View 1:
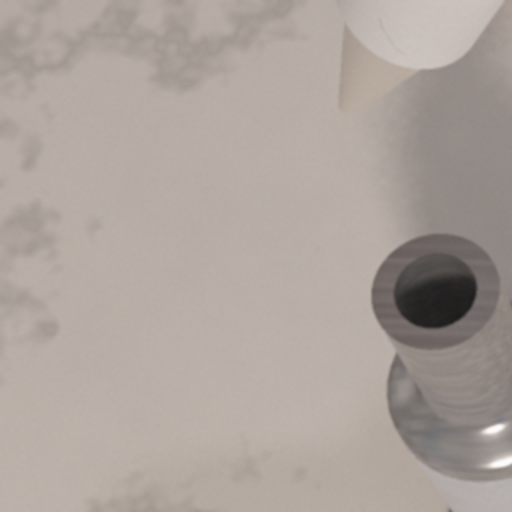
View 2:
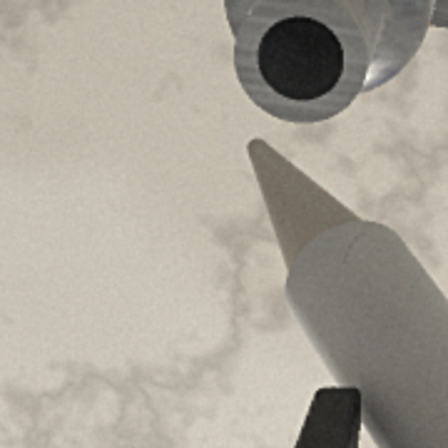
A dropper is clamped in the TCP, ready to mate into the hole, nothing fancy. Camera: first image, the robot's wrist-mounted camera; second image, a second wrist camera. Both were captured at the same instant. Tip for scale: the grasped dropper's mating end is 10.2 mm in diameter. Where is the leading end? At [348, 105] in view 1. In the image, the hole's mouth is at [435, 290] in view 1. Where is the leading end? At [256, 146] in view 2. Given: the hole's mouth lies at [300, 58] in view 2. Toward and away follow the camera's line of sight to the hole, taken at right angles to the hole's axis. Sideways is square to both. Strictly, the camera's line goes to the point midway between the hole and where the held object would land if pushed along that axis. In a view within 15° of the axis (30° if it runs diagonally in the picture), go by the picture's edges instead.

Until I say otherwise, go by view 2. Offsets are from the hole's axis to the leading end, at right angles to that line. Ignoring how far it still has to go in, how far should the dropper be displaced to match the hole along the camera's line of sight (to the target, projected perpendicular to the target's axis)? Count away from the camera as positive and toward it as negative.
+1.3 mm
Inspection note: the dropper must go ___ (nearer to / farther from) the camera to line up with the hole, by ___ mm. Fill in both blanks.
Farther from, 1.3 mm
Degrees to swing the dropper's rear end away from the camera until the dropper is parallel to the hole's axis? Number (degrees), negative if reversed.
0
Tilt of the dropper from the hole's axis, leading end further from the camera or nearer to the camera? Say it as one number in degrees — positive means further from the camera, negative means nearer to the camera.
0
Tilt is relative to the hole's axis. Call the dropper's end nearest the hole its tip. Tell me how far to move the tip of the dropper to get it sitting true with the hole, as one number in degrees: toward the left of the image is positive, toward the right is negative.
-30°
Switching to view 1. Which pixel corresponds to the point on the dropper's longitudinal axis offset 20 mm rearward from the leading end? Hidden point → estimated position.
[393, 26]
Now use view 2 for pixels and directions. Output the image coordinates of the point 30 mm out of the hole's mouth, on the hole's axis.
[267, 133]
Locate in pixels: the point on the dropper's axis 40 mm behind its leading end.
[404, 359]
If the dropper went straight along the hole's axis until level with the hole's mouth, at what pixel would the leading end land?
[300, 47]
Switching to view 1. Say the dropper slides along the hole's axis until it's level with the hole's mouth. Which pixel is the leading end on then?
[435, 280]
